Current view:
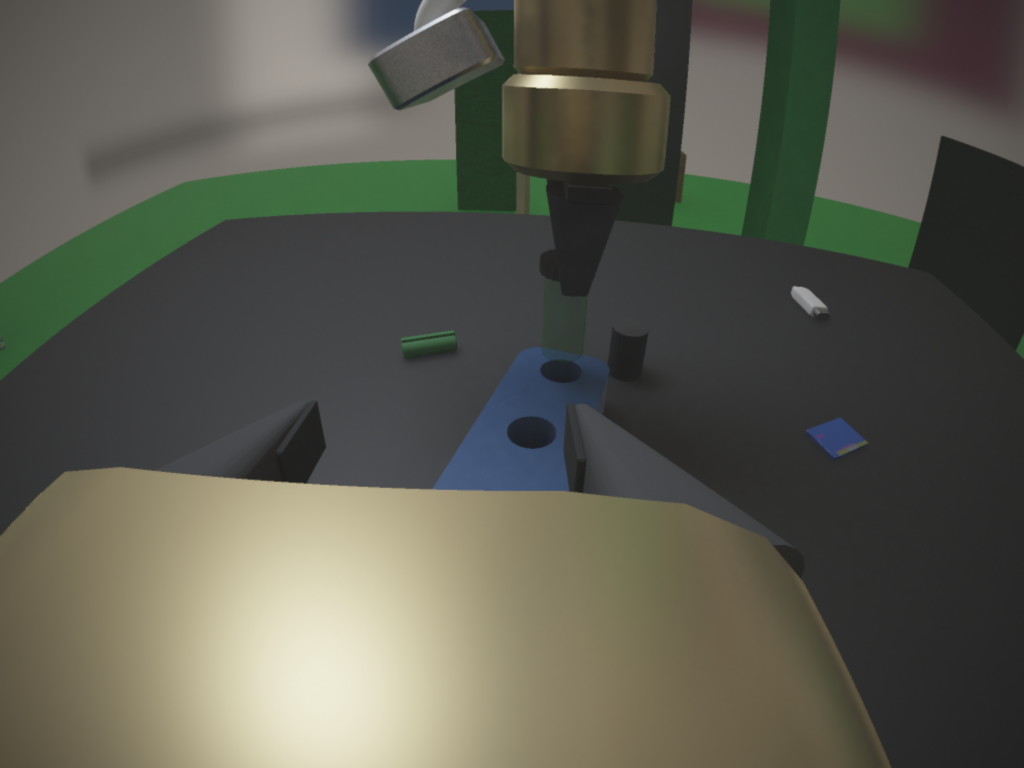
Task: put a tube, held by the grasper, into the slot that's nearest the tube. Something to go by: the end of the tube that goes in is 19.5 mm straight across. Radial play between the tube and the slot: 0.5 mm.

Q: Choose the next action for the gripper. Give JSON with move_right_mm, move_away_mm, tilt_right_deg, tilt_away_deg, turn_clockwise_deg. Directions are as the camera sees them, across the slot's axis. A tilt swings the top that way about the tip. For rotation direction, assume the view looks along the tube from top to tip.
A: {"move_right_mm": 0.3, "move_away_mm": -0.1, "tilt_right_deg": 0, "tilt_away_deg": 0, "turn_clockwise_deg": 0}
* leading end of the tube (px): x=562, y=352
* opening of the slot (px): x=561, y=370
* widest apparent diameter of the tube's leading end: 37 px
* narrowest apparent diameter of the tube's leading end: 19 px
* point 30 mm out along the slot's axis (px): x=565, y=315
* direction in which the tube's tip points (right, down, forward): [0.00, 0.81, 0.58]
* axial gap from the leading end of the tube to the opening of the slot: 10 mm
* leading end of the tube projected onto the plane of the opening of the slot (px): x=560, y=370
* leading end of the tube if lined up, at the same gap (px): x=562, y=352
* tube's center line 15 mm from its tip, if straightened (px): x=564, y=324
